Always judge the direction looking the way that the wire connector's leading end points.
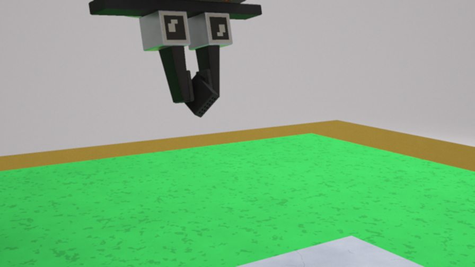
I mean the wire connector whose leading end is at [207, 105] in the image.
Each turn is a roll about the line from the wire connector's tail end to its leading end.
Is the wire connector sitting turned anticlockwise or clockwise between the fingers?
Anticlockwise
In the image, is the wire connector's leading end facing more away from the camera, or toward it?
Toward
